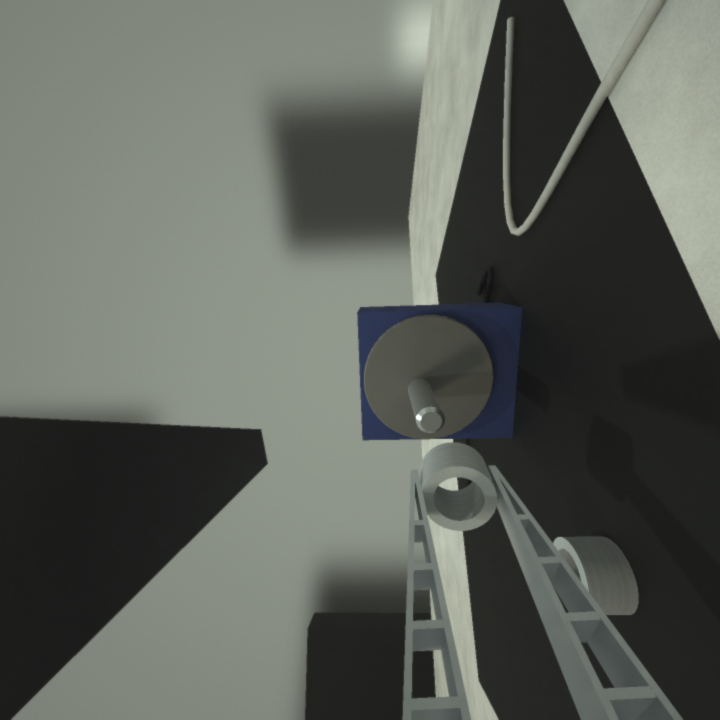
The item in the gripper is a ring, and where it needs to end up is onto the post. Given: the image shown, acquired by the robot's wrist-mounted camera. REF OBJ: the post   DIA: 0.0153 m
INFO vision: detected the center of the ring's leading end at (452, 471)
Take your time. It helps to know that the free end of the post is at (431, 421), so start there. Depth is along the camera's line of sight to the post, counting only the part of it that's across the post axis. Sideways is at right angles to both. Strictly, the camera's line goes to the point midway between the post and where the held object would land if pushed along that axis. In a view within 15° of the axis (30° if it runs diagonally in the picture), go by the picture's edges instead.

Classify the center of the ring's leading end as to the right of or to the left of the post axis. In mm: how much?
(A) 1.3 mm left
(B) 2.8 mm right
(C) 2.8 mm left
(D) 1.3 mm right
D
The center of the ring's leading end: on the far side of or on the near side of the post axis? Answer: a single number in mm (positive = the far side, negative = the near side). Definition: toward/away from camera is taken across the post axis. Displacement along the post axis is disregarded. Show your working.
Leading end at (452, 471), post at (431, 421)
Gap along the axis ≈ 38.4 mm
Pushed straight on, it lands at (437, 430)
Its miss has a component of 10.1 px to the far side
Scale that way ≈ 1.74 px/mm
Offset = 10.1 / 1.74 = 5.8 mm
Answer: 5.8
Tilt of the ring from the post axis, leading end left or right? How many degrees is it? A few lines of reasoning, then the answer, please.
Leading end at (452, 471)
10 mm back along its center line: (455, 485)
If it were straight, that would be at (458, 485)
The difference has a component of 2.5 px left
At about 2.58 px/mm, that's 2.5 / 2.58 = 1.0 mm
Its back end leans asin(1.0 / 10) = 6° that way, so its leading end points right
Answer: 6 deg right
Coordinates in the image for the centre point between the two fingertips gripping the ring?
(452, 474)
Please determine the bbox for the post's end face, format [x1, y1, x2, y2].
[420, 411, 441, 431]
